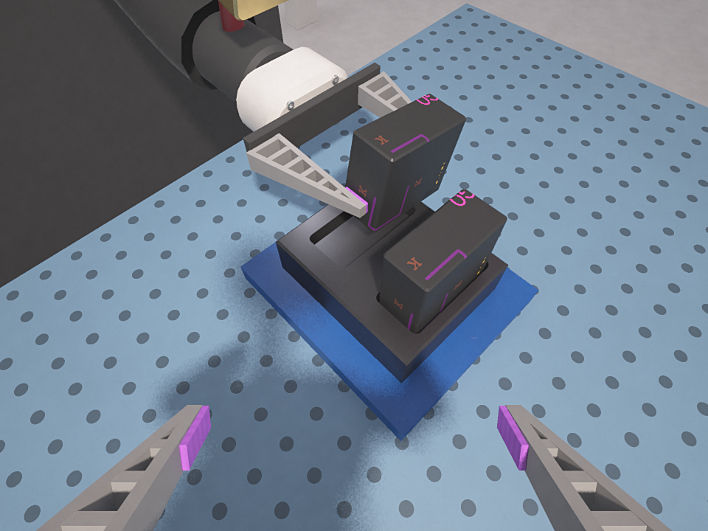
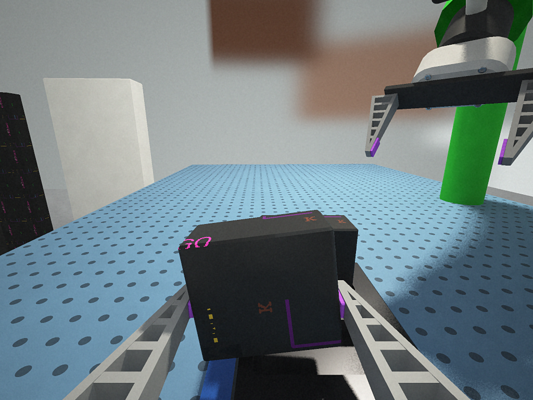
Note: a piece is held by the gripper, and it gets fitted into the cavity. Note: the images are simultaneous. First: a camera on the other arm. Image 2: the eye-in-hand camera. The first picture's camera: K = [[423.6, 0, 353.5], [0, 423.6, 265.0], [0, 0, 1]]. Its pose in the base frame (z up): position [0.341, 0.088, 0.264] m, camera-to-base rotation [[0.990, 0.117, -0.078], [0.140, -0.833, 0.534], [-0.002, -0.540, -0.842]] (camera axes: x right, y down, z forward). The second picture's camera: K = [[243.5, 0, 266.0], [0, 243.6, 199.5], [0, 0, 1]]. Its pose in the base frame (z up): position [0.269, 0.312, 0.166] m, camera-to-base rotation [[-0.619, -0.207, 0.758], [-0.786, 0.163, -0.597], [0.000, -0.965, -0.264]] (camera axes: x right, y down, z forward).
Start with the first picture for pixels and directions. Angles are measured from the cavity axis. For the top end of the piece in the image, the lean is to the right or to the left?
right
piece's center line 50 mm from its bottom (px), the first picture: (412, 123)

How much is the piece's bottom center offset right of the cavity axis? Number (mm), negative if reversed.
+15.0

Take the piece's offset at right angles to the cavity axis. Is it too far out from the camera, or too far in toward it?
Too far out from the camera, 15.6 mm.

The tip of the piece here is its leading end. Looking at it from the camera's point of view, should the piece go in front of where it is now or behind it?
front
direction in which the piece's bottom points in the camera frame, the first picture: [-0.13, 0.58, 0.80]

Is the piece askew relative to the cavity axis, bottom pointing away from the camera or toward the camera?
toward
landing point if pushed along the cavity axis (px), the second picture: (271, 342)
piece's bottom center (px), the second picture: (272, 331)
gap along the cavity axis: 5.8 mm
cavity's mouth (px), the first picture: (363, 223)
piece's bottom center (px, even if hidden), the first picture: (391, 197)
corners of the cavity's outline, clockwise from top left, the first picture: (306, 238), (382, 183), (418, 209), (342, 270)
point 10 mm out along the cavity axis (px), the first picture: (364, 212)
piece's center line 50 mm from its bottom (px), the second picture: (256, 226)

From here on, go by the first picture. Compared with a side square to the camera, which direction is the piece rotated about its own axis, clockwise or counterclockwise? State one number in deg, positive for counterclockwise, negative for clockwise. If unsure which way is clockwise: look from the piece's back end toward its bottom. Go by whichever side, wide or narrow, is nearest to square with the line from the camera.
-32
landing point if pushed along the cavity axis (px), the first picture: (391, 204)
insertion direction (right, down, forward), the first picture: [0.00, 0.54, 0.84]
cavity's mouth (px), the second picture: (319, 343)
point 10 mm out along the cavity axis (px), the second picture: (321, 325)

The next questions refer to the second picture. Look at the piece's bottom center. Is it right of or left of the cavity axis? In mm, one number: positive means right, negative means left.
-21.6
